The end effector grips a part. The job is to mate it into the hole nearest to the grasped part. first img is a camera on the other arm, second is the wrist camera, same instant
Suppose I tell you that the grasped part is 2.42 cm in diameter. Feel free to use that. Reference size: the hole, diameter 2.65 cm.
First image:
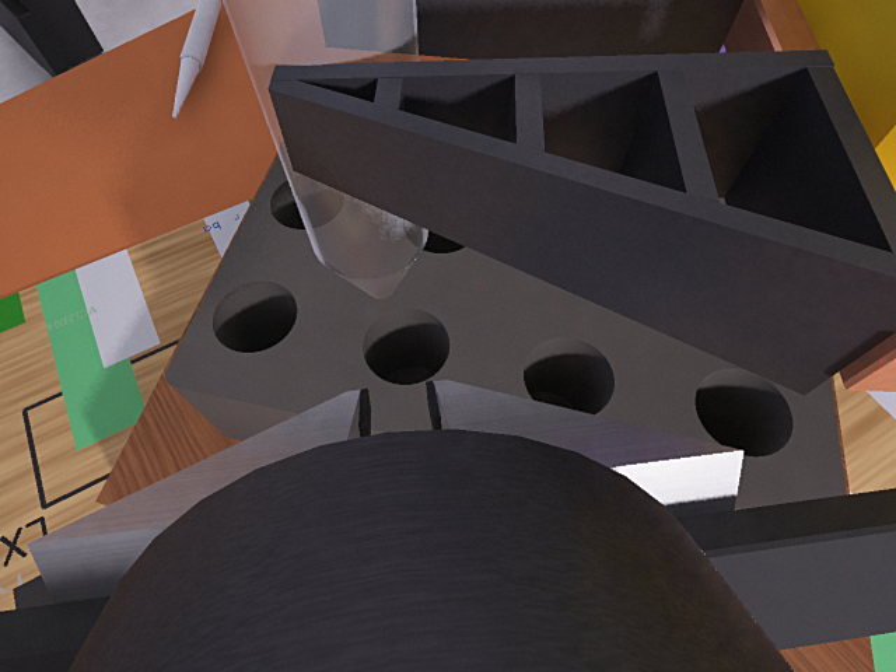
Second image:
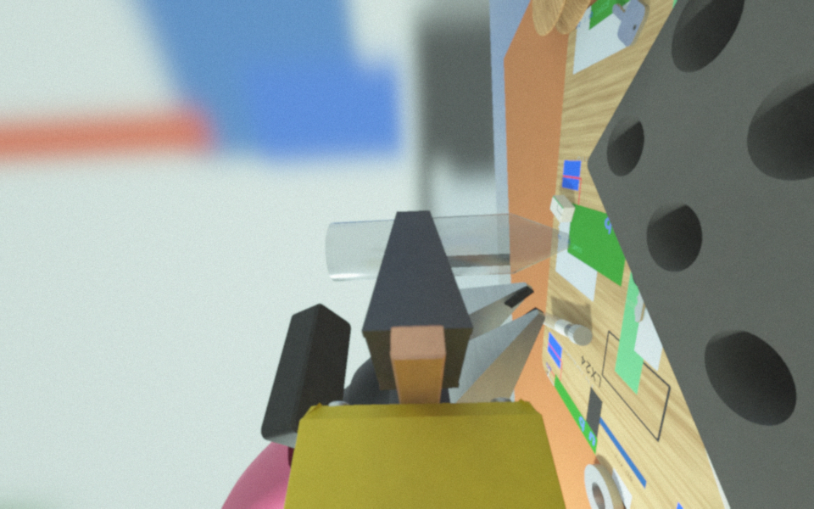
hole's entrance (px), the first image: [406, 345]
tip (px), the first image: [381, 288]
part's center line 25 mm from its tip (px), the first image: [367, 220]
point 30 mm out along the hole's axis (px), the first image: [399, 289]
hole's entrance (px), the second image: [671, 236]
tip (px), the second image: [567, 240]
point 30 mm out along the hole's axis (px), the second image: [589, 240]
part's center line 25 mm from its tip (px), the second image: [502, 243]
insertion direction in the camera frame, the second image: [1.00, -0.04, -0.04]
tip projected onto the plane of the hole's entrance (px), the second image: [660, 237]
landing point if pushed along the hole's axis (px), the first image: [393, 356]
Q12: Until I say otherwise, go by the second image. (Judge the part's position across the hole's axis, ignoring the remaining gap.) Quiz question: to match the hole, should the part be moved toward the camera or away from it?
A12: Toward it
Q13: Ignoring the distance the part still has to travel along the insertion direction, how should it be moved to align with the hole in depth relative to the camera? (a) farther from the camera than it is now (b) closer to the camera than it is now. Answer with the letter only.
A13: b
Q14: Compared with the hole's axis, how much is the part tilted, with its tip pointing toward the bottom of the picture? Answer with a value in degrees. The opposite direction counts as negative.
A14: 0
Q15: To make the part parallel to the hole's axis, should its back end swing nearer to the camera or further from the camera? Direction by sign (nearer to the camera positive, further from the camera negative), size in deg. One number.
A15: +1
